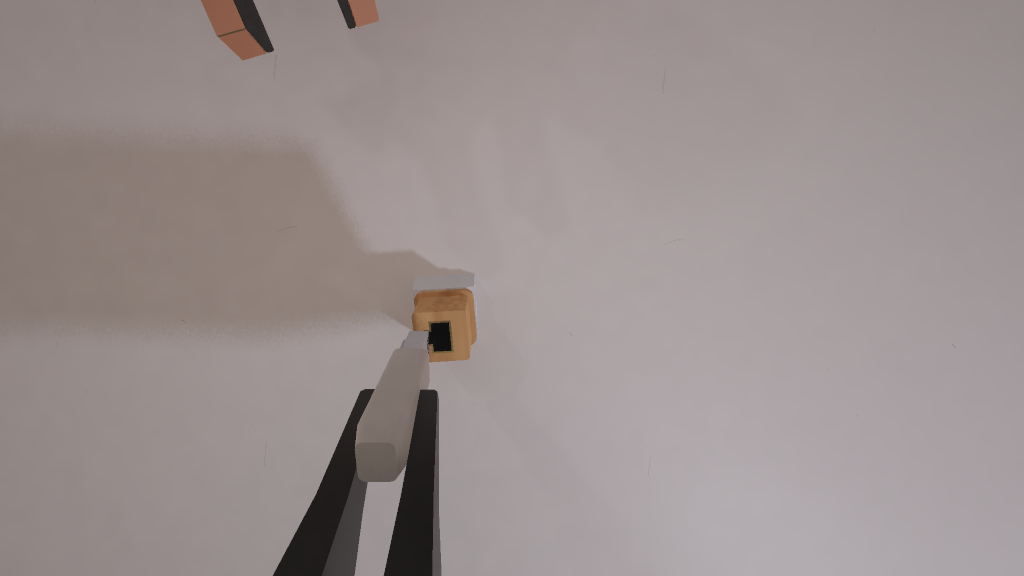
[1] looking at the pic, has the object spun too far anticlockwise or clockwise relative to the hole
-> clockwise
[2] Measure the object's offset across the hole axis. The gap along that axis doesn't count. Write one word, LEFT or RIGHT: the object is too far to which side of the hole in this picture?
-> LEFT
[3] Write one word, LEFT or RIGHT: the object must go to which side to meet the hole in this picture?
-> RIGHT
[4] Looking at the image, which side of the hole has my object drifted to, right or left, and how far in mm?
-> Left, 6.6 mm
